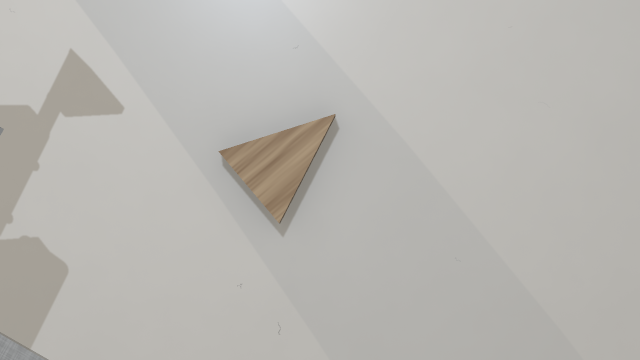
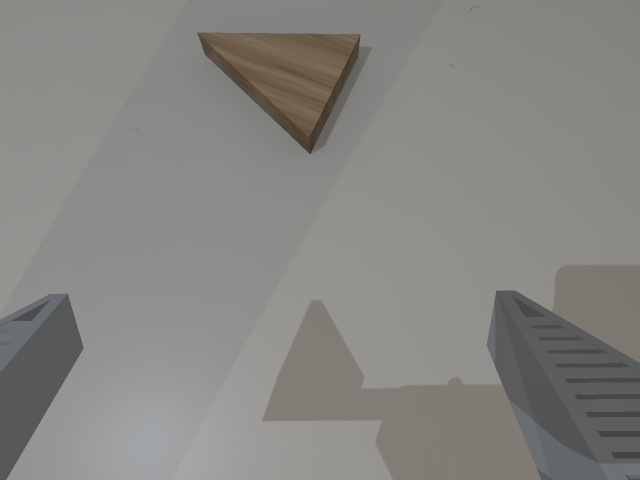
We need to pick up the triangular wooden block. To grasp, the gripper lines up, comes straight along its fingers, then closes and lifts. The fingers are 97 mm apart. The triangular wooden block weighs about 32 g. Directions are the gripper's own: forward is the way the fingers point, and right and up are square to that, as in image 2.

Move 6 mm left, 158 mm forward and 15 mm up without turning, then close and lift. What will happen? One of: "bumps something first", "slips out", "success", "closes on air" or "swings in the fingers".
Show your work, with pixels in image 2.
Open fingertips: (193, 102) and (389, 100)
Their height above the table: 29 mm
Way in: clear.
Between the pads: nothing. They close 7 mm to the side of it.
Answer: closes on air

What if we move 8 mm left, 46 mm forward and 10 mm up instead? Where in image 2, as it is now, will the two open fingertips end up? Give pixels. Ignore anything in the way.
(105, 203) and (423, 200)

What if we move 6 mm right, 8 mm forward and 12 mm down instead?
(125, 340) and (500, 338)

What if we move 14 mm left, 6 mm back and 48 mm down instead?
(57, 479) and (419, 477)

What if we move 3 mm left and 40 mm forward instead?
(121, 241) and (442, 238)

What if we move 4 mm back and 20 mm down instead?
(88, 397) and (484, 394)

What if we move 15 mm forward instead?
(98, 287) and (472, 284)

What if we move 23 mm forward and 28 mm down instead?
(129, 349) and (454, 347)
